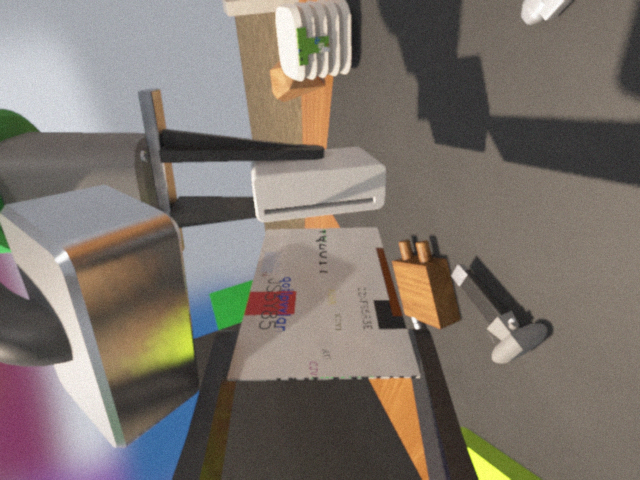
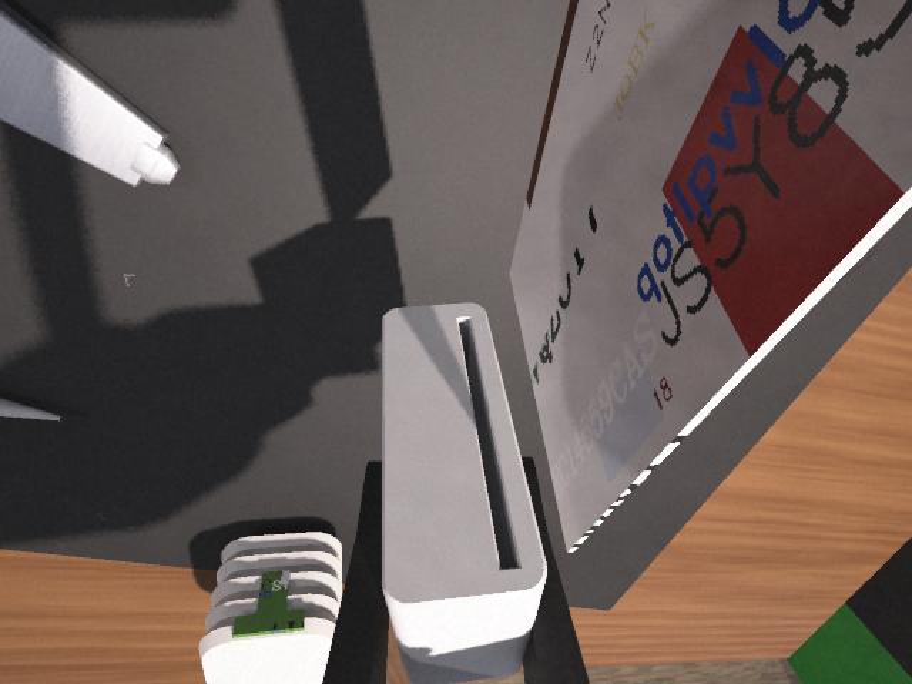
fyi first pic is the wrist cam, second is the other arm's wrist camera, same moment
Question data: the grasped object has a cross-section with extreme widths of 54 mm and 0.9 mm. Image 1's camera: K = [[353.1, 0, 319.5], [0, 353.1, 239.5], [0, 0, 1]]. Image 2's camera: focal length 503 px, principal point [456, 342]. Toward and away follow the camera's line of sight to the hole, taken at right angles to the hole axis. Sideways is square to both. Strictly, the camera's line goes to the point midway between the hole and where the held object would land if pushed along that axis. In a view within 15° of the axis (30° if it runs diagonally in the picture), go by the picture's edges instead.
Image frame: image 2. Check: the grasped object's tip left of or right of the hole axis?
right

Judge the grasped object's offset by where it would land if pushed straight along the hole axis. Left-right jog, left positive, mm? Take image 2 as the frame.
8.9 mm

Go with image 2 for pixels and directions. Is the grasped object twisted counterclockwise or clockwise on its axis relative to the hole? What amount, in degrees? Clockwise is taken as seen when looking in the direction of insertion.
1° clockwise

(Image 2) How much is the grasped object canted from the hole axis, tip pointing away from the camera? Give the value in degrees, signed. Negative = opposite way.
10

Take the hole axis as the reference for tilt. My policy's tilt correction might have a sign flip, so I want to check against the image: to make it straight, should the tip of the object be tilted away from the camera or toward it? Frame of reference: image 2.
The tip should be tilted toward the camera.
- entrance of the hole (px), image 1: [320, 205]
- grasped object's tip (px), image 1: [321, 229]
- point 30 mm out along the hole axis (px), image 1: [334, 231]
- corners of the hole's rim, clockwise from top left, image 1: [264, 209], [374, 197], [374, 202], [264, 214]
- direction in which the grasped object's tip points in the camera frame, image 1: [0.00, -0.51, 0.86]
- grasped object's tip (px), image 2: [535, 387]
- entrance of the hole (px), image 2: [481, 415]
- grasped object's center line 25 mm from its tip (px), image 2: [572, 288]
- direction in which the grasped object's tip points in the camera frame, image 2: [-0.07, 0.60, 0.80]
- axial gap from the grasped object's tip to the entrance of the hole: 7.9 mm
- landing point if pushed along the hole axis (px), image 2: [531, 416]
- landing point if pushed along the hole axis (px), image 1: [318, 222]

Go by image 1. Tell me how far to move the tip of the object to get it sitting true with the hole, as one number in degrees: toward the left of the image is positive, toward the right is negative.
12°

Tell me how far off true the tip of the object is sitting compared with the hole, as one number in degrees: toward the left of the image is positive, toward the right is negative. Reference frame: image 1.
-12°
